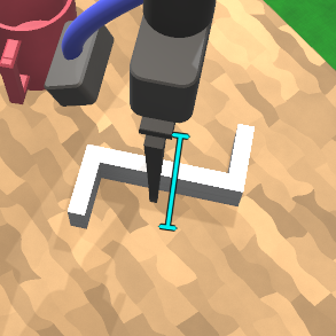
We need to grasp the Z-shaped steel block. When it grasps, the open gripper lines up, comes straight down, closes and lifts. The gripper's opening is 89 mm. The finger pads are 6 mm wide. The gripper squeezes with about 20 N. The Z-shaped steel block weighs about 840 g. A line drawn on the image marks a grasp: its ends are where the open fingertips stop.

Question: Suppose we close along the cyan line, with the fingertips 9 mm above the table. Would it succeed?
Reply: Yes.
